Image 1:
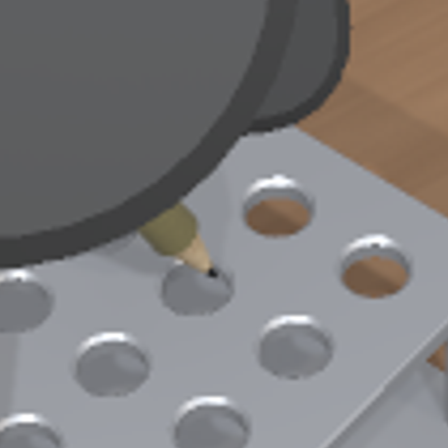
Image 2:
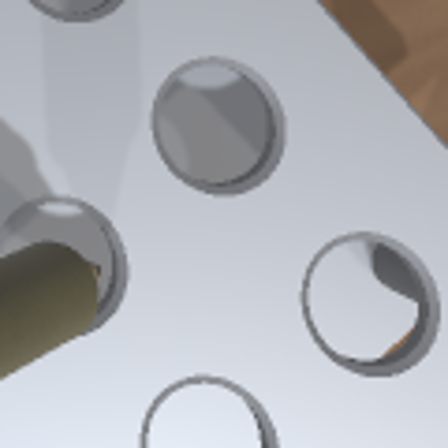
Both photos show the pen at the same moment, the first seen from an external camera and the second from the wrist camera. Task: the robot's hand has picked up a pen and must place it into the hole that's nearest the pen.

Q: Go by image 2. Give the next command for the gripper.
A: Tilt the pen's tail end 25° to the right, pivoting on its leading end. Move the pen 3.0 mm to the left. Then slide it straight in.
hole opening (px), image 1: [195, 284]
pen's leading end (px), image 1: [215, 276]
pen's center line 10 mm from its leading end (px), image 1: [184, 243]
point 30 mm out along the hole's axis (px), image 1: [184, 154]
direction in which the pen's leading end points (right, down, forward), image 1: [0.38, 0.48, 0.79]
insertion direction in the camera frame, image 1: [-0.02, 0.62, 0.78]
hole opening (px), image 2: [60, 266]
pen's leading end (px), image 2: [96, 269]
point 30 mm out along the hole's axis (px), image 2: [116, 319]
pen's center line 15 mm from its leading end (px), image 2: [46, 293]
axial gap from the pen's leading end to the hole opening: 1.3 mm
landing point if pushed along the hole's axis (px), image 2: [94, 267]
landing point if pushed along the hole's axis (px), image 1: [215, 281]
